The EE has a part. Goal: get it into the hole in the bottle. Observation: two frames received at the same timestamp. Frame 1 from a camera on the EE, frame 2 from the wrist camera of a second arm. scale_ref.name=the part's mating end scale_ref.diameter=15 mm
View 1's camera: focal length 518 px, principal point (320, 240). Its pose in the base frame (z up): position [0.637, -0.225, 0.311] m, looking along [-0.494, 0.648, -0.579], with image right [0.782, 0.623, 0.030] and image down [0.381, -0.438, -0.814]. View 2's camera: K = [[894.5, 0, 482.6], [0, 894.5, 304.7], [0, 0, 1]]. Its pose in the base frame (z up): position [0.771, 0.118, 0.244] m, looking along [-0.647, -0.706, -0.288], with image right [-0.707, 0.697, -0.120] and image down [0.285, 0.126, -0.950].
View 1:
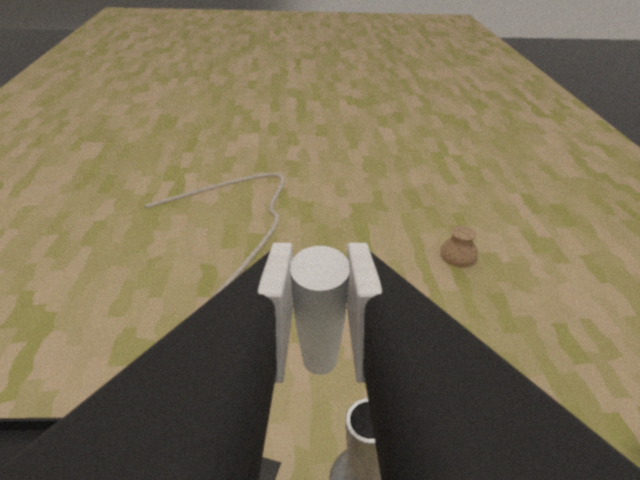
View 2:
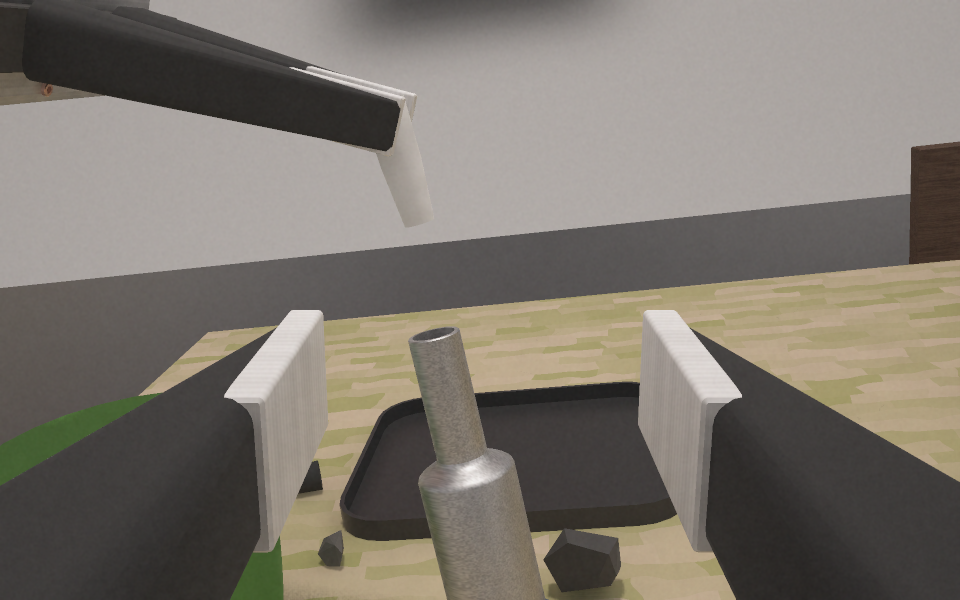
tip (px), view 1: (320, 359)
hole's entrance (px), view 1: (370, 419)
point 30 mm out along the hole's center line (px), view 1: (371, 373)
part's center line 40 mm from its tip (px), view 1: (320, 279)
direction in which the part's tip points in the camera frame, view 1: [0.00, 0.71, 0.71]
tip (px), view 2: (419, 222)
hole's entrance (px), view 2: (433, 334)
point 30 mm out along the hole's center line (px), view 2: (414, 252)
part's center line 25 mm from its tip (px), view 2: (399, 156)
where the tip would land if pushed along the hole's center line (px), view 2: (443, 322)
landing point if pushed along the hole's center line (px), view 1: (325, 419)

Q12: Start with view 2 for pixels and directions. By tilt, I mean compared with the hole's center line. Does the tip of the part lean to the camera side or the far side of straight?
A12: It leans to the far side, by 2°.

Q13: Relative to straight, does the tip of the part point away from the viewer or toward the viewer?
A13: away

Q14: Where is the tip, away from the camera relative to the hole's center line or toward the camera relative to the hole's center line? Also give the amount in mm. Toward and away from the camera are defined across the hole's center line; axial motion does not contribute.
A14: away, 16 mm

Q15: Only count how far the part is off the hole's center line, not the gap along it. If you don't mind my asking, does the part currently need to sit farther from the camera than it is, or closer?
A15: closer

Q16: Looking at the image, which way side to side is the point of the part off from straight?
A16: Right

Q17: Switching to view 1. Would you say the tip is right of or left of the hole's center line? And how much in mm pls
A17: left, 17 mm
